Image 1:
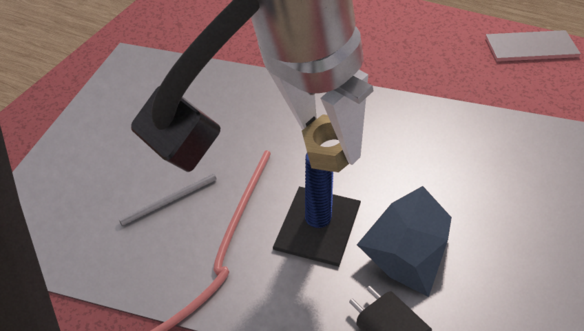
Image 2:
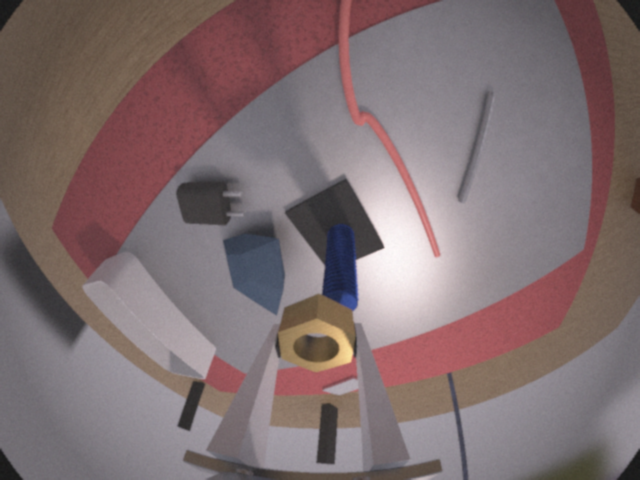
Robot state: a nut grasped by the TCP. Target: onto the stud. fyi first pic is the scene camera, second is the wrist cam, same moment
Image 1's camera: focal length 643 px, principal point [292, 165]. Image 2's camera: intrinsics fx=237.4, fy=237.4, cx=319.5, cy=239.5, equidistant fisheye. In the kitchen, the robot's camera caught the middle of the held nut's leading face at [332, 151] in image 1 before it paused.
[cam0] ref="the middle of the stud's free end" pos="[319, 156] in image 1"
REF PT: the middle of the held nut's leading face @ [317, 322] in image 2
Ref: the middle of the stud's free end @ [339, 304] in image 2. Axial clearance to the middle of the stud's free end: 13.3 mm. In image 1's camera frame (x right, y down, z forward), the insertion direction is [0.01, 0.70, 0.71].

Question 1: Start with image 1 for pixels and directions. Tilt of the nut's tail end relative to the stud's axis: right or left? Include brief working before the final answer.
Leading end at [332, 151]
20 mm back along its center line: [328, 134]
If it were straight, that would be at [333, 132]
The difference has a component of 4.5 px left
At about 1.32 px/mm, that's 4.5 / 1.32 = 3.4 mm
Its tail end leans asin(3.4 / 20) = 10° that way, so its leading end points right
Answer: Left
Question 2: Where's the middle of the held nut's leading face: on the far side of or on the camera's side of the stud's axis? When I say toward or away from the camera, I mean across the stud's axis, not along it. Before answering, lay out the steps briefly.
Image 1: leading end at [332, 151], stud at [319, 156]
Image 2: leading end at [317, 322], stud at [339, 304]
Let g be the gap along the axis, d the offset away from image 1's camera, and s the offset to the right in image 1
s ≈ 10.1 mm
In image 1 it looks 4.1 mm out along the axis: 0.71 g + 0.7 d - 0.01 s = 4.1
In image 2 it looks -12.5 mm across the axis (right is positive): 0.69 d - 0.72 s = -12.5
Solving: g = 13.4 mm, d = -7.6 mm
Answer: Camera's side
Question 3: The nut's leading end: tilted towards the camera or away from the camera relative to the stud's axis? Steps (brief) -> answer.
Leading end at [332, 151]
20 mm back along its center line: [328, 134]
If it were straight, that would be at [333, 132]
The difference has a component of 1.9 px towards the camera
At about 0.89 px/mm, that's 1.9 / 0.89 = 2.1 mm
Its tail end leans asin(2.1 / 20) = 6° that way, so its leading end points away from the camera
Answer: Away
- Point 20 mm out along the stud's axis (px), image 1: [320, 138]
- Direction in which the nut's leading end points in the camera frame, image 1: [0.19, 0.62, 0.76]
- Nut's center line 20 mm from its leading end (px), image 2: [316, 348]
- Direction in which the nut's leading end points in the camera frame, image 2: [0.03, -0.40, 0.92]
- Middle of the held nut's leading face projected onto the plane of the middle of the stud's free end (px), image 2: [319, 305]
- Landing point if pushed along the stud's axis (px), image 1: [332, 163]
